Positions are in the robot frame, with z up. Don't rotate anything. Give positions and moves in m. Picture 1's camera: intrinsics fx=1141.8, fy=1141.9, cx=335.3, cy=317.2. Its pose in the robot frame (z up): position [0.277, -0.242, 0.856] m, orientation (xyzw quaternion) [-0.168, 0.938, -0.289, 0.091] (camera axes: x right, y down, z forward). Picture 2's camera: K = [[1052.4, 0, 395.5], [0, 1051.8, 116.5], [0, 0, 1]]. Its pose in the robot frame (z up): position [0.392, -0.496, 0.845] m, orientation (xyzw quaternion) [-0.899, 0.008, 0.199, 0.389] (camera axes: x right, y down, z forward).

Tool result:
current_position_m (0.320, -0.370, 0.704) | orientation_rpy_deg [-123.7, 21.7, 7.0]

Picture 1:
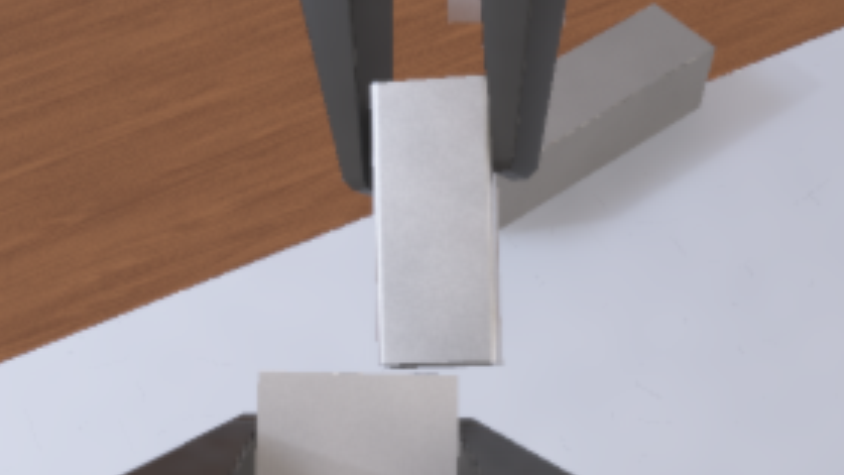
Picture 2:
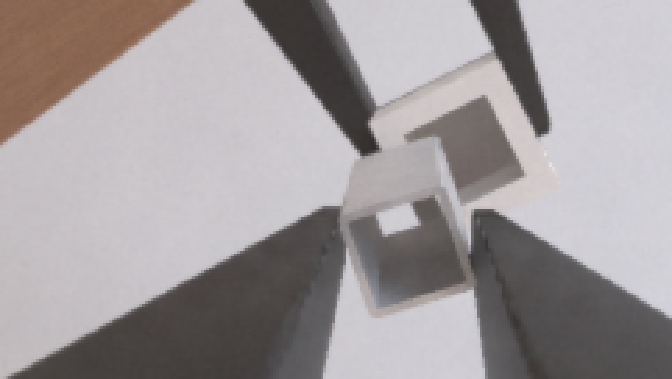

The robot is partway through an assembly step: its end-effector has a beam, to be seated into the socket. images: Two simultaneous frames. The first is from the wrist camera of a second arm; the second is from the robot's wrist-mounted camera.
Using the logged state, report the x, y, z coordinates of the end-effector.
(0.320, -0.370, 0.704)
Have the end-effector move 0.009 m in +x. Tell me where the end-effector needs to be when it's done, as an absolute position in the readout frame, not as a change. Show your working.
Now at (0.320, -0.370, 0.704)
Move by (0.009, 0.000, 0.000)
x: 0.320 + 0.009 = 0.329
y: -0.370 + 0.000 = -0.370
z: 0.704 + 0.000 = 0.704
Answer: (0.329, -0.370, 0.704)
